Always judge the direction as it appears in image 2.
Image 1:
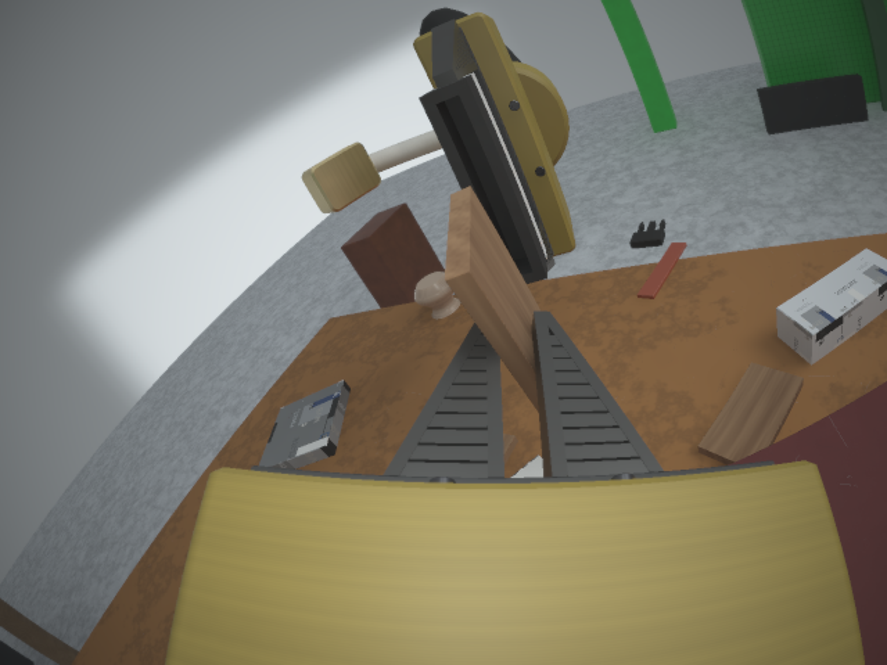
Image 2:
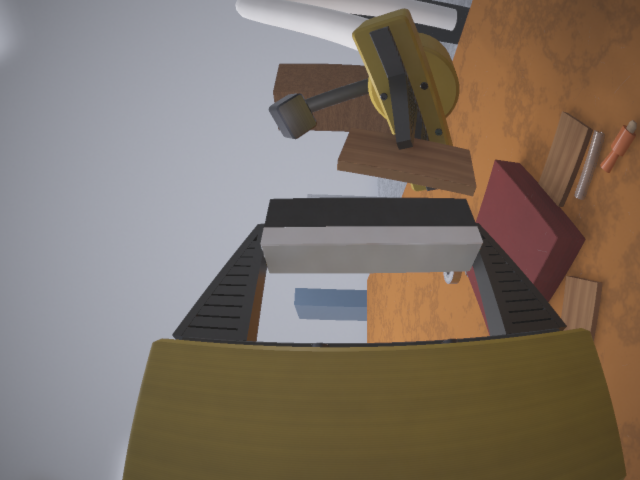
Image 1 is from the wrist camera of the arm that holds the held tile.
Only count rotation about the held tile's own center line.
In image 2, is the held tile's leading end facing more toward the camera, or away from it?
Toward
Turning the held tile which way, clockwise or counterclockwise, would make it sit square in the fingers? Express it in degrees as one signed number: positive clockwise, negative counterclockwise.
-26.5
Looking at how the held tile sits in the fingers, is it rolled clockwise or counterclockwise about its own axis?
Clockwise
